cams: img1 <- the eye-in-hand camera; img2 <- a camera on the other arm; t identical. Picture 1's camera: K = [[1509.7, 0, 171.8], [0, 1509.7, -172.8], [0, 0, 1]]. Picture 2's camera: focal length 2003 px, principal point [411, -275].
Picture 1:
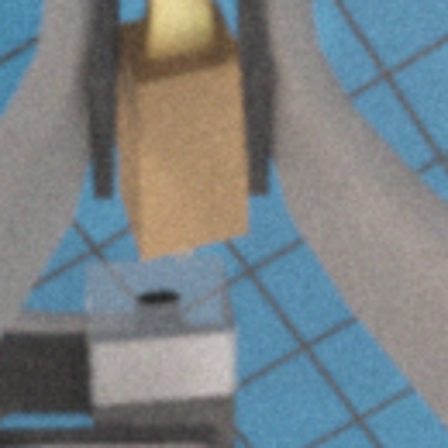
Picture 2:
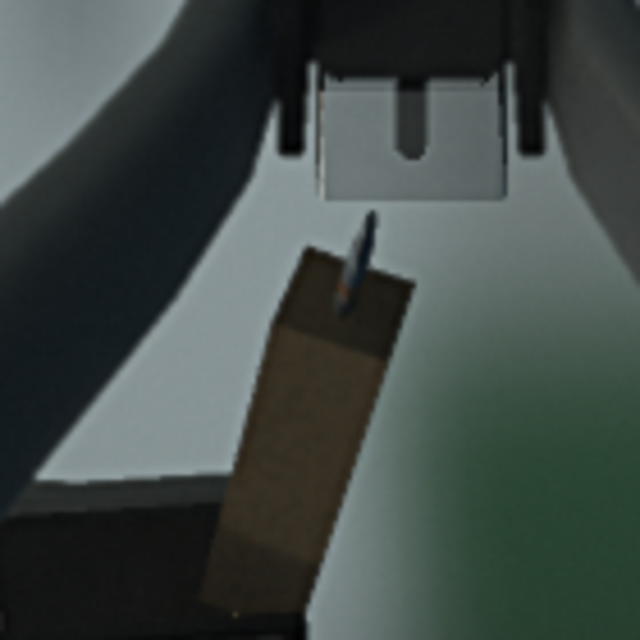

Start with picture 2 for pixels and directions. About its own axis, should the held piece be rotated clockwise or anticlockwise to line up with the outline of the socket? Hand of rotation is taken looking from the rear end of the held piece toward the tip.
clockwise
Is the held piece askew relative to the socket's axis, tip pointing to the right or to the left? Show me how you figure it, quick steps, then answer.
Tip at [371, 217]
30 mm back along its center line: [270, 552]
If it were straight, that would be at [373, 555]
The difference has a component of 102.4 px to the left
At about 13.04 px/mm, that's 102.4 / 13.04 = 7.9 mm
Its rear end leans asin(7.9 / 30) = 15° that way, so its tip points to the right
Answer: right
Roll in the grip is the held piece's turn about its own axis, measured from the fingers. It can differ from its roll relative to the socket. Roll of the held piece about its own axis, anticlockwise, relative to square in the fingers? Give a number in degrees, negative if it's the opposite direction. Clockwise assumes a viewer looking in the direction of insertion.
16
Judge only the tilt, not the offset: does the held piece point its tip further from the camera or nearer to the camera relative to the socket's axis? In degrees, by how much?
further, 2°
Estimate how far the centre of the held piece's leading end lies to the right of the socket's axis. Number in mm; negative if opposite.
-2.9
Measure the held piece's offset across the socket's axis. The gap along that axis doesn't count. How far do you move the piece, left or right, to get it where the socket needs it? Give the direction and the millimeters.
2.9 mm right
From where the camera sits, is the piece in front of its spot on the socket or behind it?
behind
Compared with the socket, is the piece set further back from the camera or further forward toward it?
Further back
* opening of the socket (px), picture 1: [158, 297]
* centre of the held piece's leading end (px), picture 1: [184, 255]
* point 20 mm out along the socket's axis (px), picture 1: [154, 142]
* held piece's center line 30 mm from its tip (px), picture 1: [179, 58]
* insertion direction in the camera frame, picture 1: [0.02, 0.92, 0.40]
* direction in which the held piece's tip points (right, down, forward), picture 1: [0.02, 0.78, 0.63]
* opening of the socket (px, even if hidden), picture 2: [411, 141]
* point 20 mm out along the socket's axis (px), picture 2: [411, 382]
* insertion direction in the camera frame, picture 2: [0.00, -0.95, -0.32]
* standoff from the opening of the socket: 7.8 mm
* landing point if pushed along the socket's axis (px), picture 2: [370, 122]
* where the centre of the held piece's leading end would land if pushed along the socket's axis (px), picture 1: [185, 313]
